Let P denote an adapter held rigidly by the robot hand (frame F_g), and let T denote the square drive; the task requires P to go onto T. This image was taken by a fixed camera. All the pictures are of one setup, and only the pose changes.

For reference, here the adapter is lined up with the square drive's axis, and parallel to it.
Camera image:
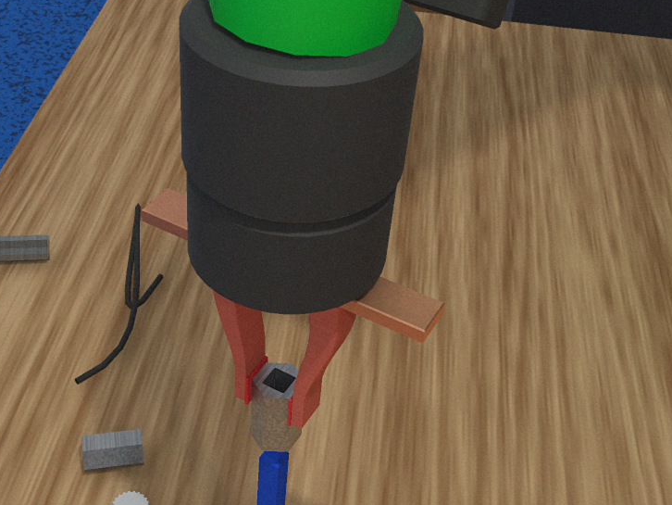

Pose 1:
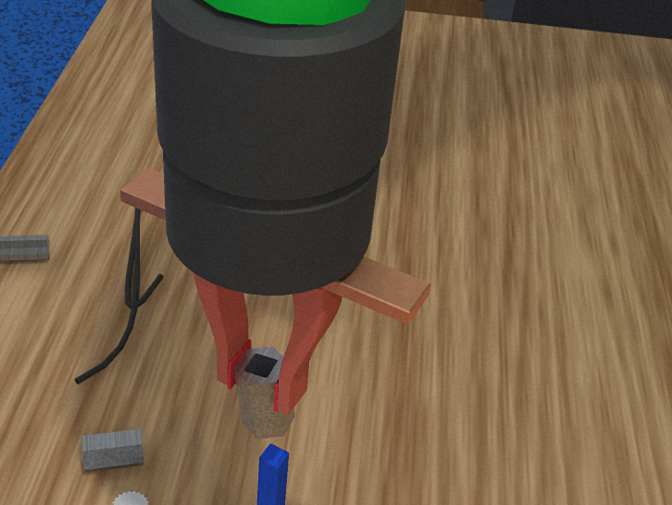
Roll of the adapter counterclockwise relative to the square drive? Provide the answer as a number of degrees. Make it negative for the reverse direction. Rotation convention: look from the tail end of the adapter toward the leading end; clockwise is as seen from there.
5
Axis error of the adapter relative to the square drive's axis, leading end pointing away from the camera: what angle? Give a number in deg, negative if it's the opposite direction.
1
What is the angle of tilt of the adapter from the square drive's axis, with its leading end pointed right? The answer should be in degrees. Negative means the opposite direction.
8
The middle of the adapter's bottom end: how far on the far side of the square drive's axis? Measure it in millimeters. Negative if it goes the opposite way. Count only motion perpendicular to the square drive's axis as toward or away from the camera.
-3.1
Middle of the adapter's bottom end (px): (268, 420)
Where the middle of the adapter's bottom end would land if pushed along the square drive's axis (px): (266, 458)

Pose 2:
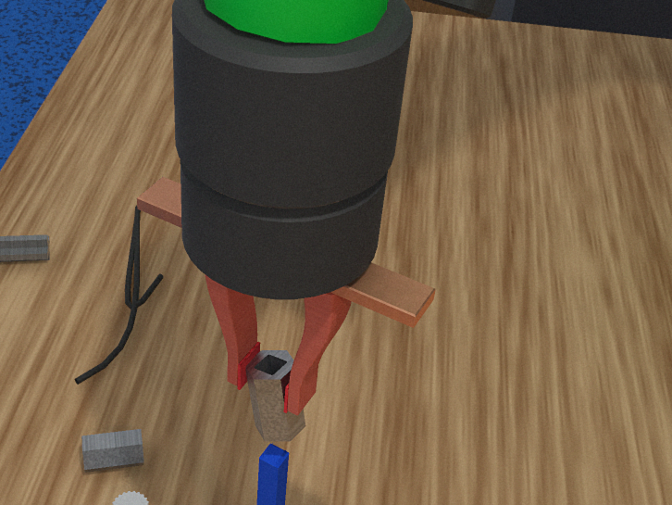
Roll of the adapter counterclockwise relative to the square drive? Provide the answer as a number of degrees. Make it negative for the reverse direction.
-7
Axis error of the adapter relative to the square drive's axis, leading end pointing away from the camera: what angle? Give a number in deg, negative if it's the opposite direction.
-8
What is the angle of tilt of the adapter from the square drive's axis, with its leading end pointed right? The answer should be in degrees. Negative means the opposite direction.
10
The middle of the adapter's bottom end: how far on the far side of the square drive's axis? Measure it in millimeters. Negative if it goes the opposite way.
3.2
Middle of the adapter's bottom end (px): (280, 426)
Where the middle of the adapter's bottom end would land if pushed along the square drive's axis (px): (279, 447)

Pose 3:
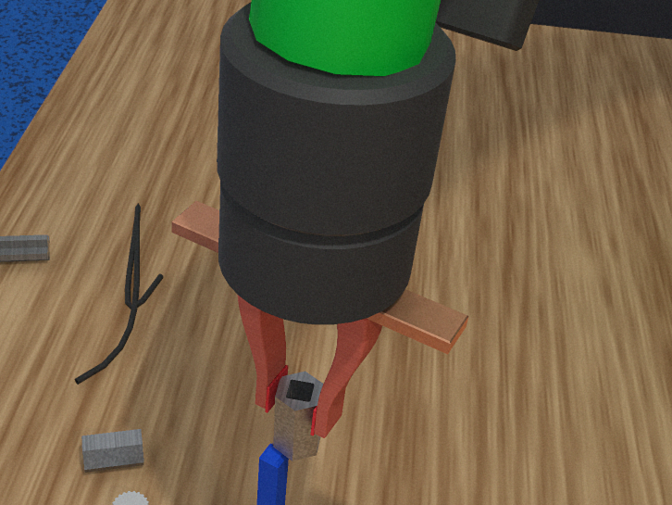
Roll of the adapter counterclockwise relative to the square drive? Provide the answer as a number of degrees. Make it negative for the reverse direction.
19
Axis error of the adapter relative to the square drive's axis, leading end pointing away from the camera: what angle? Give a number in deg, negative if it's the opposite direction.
1
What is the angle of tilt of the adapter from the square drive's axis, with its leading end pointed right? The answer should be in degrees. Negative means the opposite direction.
1
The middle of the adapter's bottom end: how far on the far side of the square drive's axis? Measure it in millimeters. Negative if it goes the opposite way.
4.6
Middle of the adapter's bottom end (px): (297, 441)
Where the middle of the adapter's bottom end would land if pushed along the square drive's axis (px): (297, 446)

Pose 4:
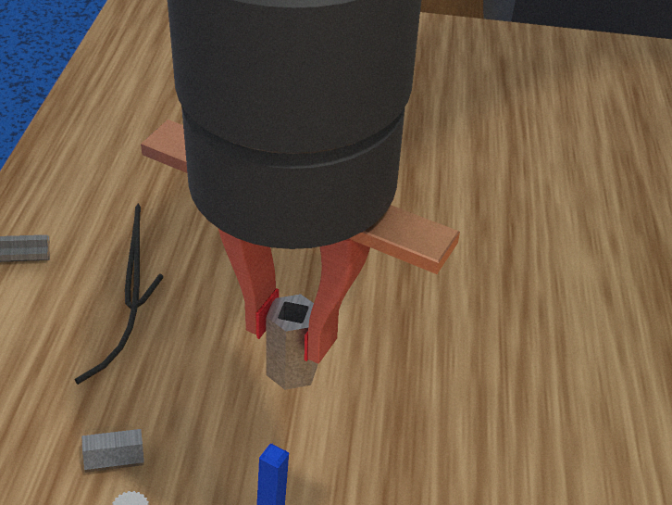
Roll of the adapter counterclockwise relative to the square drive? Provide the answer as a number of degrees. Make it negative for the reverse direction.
15
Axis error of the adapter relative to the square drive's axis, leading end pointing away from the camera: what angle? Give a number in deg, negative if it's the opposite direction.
0
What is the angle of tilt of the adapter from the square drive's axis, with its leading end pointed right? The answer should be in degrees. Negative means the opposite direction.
2
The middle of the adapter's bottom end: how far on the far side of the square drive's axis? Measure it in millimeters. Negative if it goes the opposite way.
8.2
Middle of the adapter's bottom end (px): (292, 371)
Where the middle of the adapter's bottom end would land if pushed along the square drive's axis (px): (286, 438)

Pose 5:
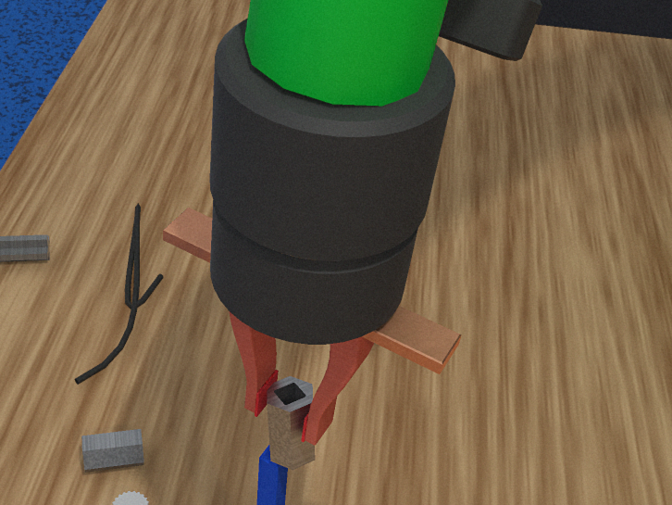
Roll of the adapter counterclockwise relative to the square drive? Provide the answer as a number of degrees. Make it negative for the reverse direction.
-30
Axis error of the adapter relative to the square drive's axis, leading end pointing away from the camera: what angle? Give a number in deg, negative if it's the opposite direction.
-6
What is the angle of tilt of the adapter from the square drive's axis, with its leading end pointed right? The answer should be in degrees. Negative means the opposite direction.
5
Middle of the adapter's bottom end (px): (292, 451)
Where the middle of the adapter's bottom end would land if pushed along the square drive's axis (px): (292, 453)

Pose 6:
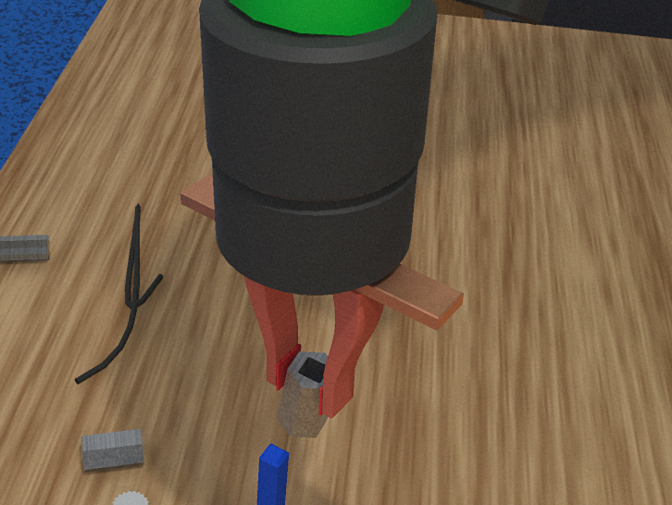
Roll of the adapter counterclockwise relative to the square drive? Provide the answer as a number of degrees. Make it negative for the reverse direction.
4
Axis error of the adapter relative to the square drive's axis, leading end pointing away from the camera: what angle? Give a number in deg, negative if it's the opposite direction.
3
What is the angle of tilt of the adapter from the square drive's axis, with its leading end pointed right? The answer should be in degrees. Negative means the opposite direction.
-5
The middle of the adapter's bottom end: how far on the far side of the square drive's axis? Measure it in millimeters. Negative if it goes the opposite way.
8.4
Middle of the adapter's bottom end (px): (301, 419)
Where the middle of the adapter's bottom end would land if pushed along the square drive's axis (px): (300, 439)

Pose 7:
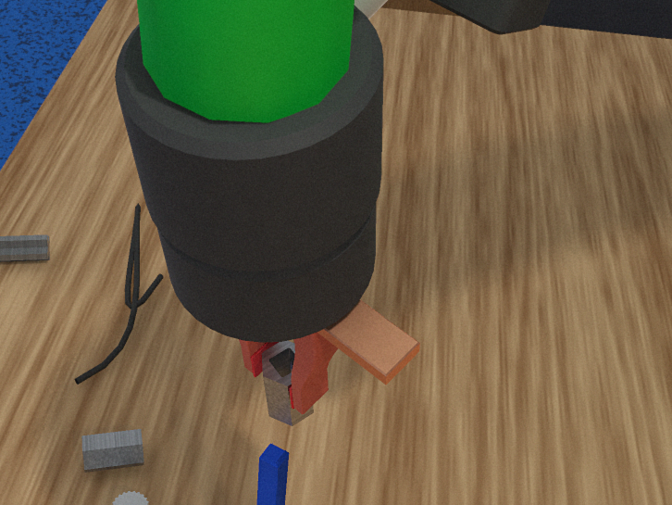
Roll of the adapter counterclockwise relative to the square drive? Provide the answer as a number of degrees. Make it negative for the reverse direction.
-26
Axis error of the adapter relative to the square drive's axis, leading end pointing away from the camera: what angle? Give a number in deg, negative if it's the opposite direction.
12
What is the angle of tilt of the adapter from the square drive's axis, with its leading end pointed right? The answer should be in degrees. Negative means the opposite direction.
6
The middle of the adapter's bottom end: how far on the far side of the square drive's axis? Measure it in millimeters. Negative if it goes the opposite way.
8.4
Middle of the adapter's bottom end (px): (290, 403)
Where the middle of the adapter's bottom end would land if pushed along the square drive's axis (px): (287, 437)
